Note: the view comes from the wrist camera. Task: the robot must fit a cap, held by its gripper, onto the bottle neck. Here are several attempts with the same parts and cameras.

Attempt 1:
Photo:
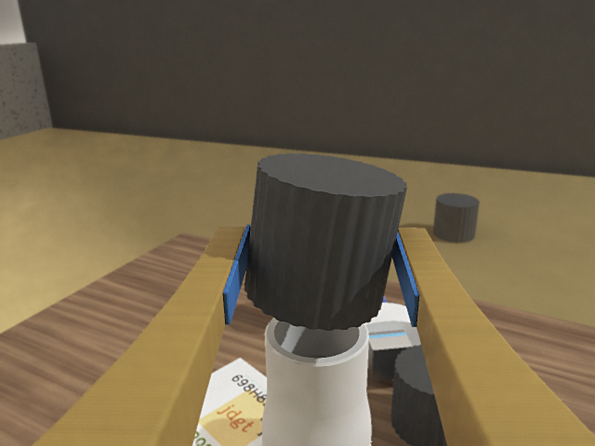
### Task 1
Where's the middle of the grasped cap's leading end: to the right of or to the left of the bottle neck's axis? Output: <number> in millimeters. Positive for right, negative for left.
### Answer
-1
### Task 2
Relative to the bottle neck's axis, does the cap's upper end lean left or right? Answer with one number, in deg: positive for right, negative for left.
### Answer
8
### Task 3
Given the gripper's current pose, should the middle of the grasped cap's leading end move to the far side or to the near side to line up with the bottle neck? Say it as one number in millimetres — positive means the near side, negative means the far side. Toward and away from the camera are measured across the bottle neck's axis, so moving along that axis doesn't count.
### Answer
-4
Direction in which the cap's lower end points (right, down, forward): [-0.14, 0.93, 0.34]

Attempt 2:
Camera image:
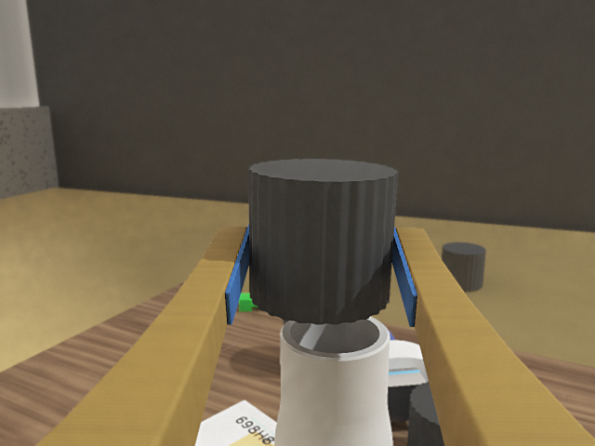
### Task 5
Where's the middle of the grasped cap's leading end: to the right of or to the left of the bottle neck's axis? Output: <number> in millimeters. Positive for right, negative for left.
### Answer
-4
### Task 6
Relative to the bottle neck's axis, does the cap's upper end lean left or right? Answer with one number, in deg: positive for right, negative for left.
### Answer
1
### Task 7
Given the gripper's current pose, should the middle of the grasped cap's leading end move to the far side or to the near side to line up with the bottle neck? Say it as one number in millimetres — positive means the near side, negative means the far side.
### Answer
-2
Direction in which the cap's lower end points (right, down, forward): [-0.02, 0.97, 0.25]

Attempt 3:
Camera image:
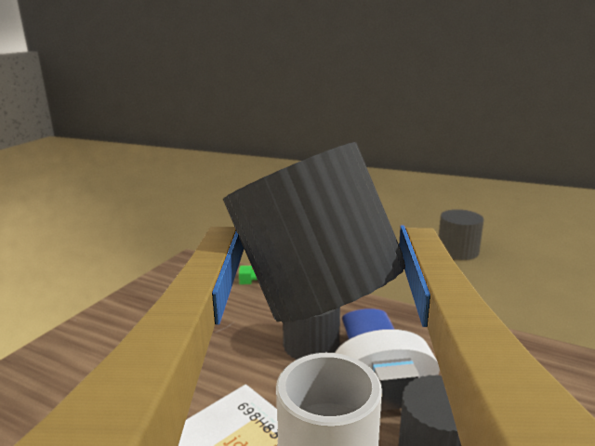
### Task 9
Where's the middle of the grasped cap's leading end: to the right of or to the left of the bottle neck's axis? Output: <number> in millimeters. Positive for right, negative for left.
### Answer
2
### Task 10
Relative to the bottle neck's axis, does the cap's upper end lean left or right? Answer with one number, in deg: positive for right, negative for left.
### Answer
-24
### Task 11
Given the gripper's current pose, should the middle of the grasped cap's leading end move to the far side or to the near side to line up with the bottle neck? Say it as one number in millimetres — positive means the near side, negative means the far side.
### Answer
-1
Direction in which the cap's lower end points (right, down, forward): [0.39, 0.92, 0.04]

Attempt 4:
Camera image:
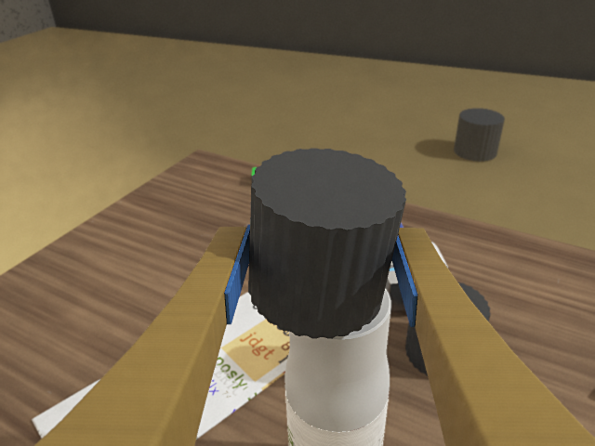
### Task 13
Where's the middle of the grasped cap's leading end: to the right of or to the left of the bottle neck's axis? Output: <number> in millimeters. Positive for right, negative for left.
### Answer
-6
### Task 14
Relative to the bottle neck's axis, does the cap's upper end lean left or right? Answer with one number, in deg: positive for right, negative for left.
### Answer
6
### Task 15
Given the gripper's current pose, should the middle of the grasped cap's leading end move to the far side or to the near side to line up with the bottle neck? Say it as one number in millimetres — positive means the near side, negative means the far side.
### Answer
-3
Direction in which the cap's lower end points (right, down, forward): [-0.09, 0.82, 0.57]

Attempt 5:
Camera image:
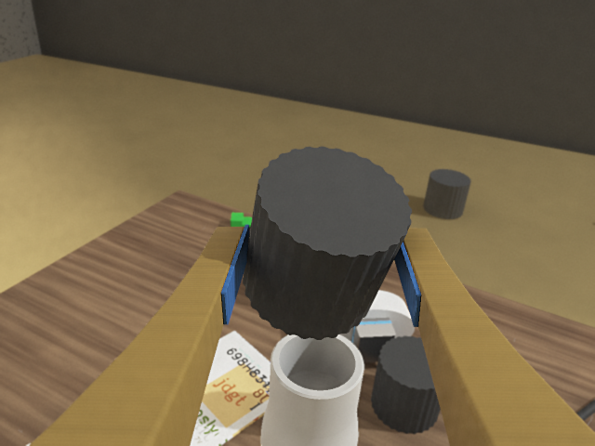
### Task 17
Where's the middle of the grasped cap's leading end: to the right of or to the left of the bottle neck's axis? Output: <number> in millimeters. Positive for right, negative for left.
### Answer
-4
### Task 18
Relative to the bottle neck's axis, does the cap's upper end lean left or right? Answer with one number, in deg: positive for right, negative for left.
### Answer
8
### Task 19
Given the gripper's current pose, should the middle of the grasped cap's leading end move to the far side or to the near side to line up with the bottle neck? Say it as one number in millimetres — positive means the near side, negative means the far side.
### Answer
-3
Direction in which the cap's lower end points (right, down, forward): [-0.19, 0.69, 0.70]

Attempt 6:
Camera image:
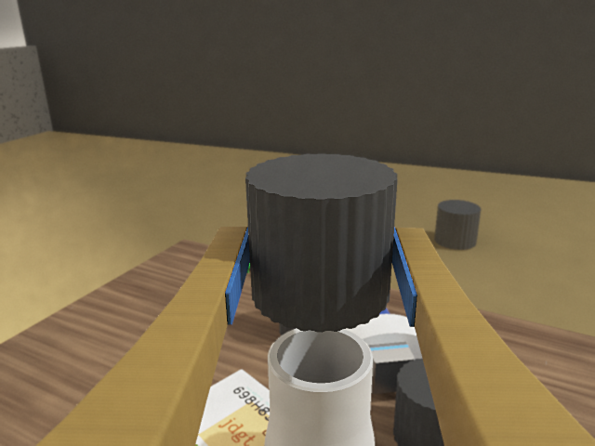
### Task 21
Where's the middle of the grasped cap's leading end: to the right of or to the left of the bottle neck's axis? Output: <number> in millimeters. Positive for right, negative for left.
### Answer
0
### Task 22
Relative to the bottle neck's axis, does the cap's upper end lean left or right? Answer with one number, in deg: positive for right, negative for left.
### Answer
0
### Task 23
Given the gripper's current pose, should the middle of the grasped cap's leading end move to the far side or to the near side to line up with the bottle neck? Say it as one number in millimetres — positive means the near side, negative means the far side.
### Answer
0
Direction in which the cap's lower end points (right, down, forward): [0.01, 0.92, 0.38]
